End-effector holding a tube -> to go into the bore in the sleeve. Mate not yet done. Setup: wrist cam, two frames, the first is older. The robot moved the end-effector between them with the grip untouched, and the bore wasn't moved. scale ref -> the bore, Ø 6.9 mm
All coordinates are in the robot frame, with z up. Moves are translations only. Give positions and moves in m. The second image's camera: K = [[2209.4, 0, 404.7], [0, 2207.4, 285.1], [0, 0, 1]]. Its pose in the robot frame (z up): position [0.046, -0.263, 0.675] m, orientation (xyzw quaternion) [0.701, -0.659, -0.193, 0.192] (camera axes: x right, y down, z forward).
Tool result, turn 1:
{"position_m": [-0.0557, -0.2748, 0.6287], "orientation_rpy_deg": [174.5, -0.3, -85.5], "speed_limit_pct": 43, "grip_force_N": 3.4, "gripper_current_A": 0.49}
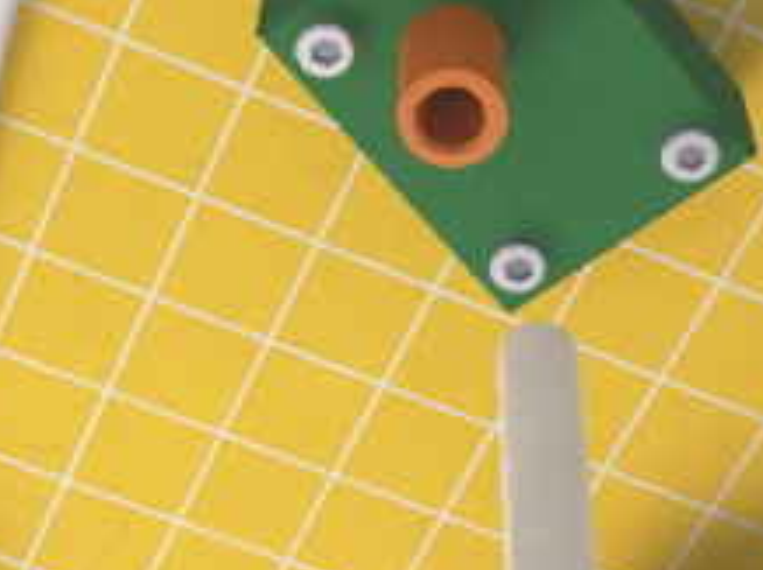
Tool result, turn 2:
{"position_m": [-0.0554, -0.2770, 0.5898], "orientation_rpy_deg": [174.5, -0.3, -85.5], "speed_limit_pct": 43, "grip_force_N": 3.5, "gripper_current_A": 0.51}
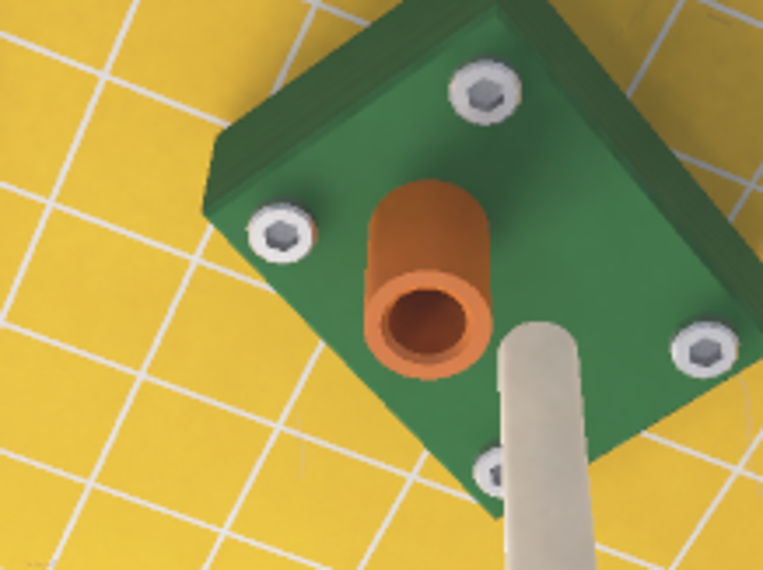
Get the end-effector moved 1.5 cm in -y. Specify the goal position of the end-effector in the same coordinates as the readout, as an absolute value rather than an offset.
[-0.0554, -0.2920, 0.5898]

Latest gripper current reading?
0.51 A
